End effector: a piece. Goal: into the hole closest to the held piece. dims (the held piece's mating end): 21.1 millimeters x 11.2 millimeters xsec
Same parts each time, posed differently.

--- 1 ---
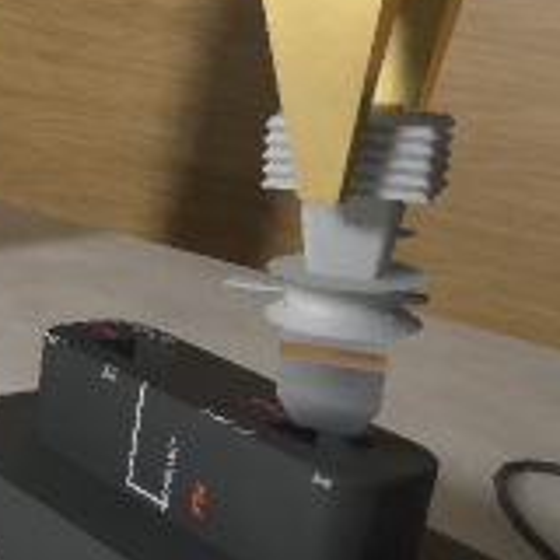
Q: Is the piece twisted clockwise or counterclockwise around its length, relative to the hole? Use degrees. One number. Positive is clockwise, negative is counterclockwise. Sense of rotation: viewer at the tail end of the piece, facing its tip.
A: -26
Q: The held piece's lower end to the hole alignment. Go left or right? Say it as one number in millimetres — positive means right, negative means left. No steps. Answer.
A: -0.5
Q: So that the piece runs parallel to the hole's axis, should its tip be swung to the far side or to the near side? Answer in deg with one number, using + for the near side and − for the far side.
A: 3
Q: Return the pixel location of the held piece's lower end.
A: (331, 425)
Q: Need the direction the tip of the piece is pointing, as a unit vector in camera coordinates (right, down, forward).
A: [-0.01, 0.93, 0.37]
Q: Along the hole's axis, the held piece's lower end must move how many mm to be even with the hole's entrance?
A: 3.7 mm

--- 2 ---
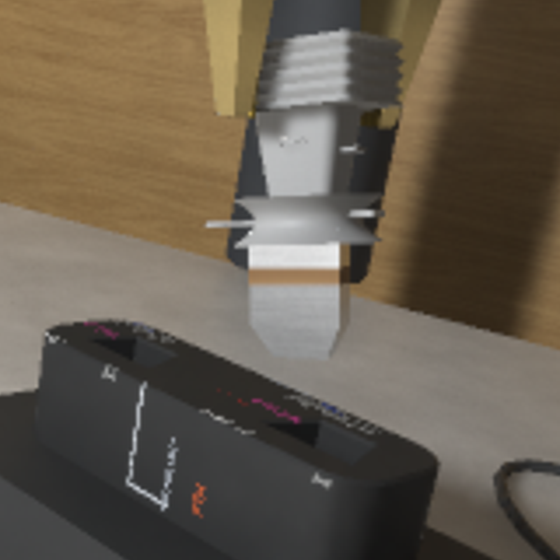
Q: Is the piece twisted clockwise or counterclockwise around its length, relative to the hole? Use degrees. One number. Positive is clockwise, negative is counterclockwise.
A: -8
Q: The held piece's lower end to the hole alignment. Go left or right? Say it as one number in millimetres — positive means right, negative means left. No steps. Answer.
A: 6.7
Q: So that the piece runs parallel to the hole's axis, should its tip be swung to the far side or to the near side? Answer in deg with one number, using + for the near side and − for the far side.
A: -10
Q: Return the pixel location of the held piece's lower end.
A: (308, 357)
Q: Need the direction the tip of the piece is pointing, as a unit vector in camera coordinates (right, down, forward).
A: [0.03, 0.99, 0.14]
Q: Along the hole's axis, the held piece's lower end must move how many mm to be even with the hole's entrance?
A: 15.8 mm

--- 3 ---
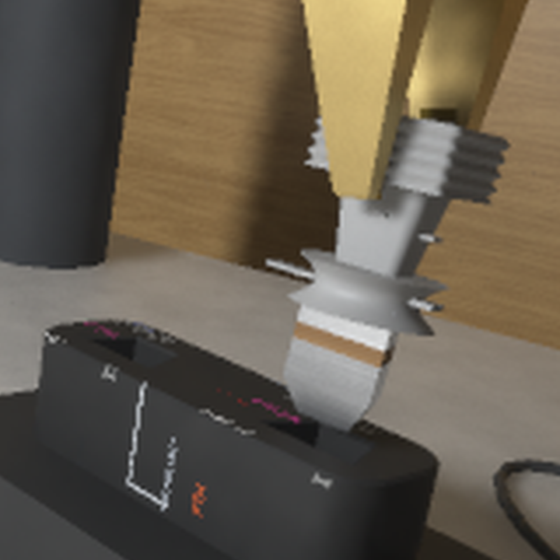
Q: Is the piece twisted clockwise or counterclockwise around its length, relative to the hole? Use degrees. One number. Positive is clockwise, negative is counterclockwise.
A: -5
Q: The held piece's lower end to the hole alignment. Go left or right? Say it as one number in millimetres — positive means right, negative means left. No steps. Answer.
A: -0.3
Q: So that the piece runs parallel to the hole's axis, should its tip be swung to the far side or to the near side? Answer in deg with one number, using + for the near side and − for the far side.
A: -6
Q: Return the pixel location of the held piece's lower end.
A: (330, 421)
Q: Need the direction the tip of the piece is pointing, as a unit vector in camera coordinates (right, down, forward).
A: [-0.20, 0.94, 0.26]
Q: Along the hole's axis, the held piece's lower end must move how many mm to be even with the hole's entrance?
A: 3.4 mm

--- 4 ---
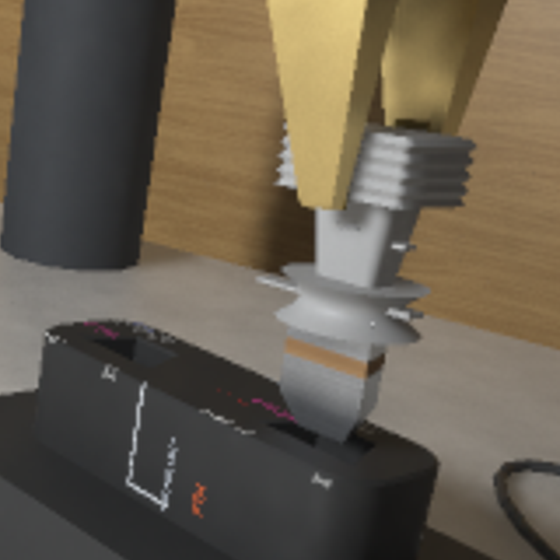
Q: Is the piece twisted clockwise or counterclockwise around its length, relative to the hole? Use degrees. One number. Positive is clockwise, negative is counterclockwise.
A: 0
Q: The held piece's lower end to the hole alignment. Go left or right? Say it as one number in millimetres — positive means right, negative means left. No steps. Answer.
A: -0.5
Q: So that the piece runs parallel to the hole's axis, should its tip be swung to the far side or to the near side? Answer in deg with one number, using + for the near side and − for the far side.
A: -2
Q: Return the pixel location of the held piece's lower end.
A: (329, 431)
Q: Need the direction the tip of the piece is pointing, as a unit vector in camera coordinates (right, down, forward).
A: [-0.08, 0.95, 0.31]
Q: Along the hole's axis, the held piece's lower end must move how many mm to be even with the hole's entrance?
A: 0.5 mm

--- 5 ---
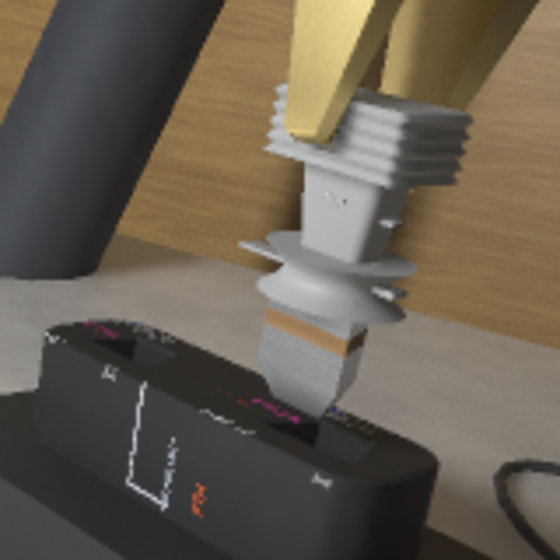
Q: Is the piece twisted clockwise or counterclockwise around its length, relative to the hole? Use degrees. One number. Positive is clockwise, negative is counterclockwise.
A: 0
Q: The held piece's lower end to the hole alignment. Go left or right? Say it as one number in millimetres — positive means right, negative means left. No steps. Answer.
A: 5.2
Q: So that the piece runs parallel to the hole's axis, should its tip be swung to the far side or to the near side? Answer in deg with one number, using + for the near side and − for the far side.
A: 2
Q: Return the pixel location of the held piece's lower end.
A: (306, 405)
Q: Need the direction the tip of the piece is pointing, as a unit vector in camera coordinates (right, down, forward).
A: [-0.12, 0.92, 0.38]
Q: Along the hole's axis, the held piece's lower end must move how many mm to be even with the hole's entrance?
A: 6.6 mm

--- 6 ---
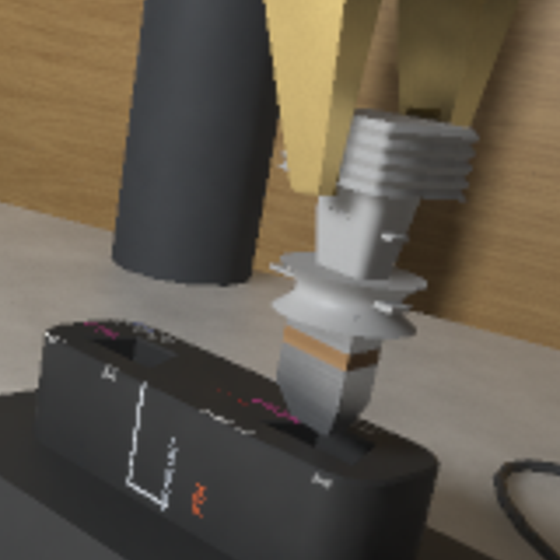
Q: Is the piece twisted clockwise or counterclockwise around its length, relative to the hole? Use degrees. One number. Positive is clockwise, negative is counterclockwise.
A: 14
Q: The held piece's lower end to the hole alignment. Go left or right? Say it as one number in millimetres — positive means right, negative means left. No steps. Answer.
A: 1.3
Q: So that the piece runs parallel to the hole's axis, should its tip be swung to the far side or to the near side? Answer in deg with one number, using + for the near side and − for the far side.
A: -2
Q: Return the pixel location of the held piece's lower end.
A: (321, 425)
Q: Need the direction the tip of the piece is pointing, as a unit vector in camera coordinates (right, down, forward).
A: [-0.11, 0.94, 0.32]
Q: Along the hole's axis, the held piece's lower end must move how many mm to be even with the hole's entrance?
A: 3.5 mm

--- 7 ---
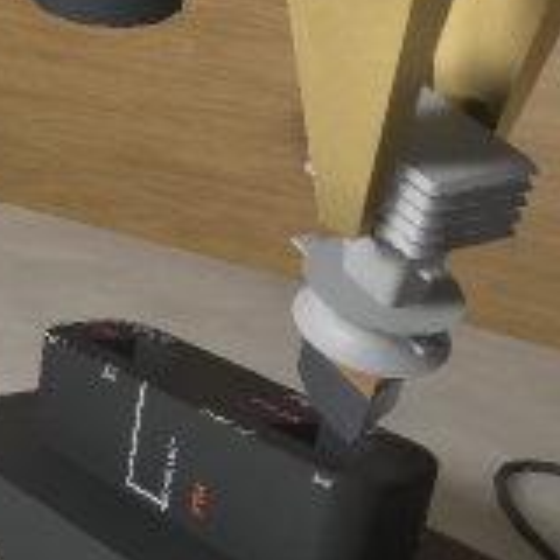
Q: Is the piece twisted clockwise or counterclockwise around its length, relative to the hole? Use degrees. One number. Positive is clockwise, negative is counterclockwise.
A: 11
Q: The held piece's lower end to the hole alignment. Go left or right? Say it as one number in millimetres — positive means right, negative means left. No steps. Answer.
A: -2.7
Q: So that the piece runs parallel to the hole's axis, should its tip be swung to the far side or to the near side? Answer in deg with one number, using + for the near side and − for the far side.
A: 20
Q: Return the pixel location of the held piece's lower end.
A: (343, 420)
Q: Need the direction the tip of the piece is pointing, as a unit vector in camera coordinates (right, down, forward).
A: [-0.06, 0.76, 0.65]
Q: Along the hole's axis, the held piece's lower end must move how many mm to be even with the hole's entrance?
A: 9.0 mm
